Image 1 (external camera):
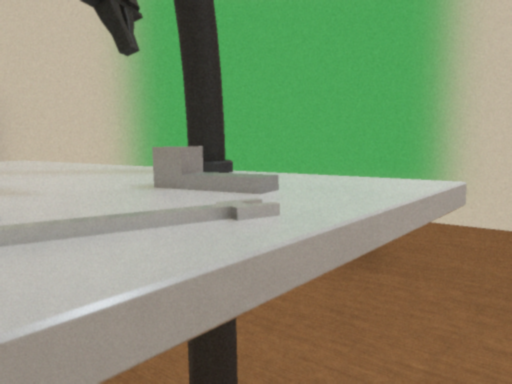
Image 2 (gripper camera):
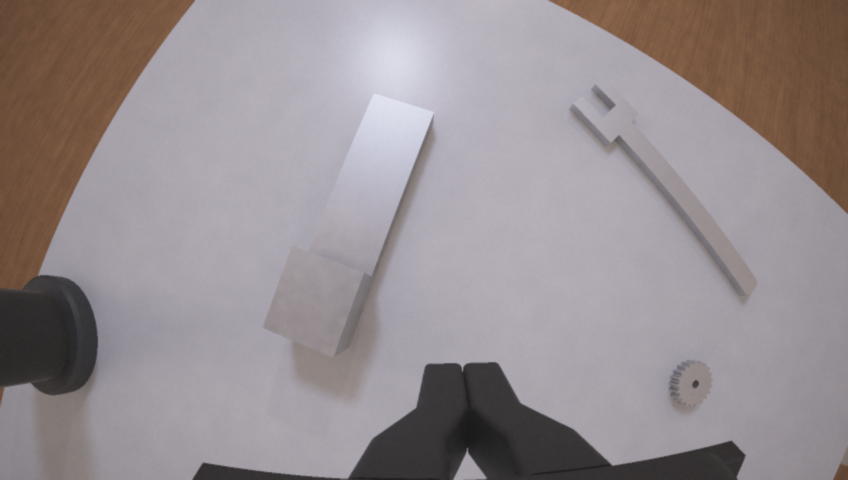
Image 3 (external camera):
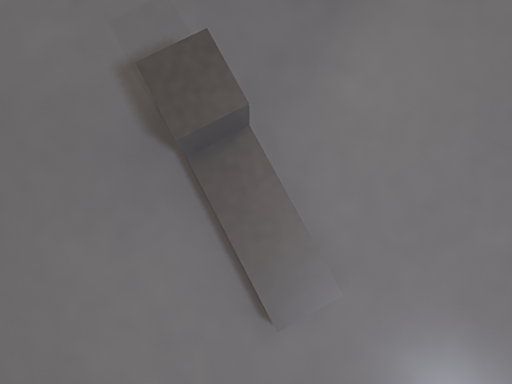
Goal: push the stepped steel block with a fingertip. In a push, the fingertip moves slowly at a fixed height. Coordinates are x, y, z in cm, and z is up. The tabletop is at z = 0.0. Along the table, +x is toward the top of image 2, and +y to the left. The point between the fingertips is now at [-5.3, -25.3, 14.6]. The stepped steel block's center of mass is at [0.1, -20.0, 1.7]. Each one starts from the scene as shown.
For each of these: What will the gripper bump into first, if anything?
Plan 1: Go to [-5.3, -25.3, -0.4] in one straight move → The table
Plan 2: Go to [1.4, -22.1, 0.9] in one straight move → The stepped steel block
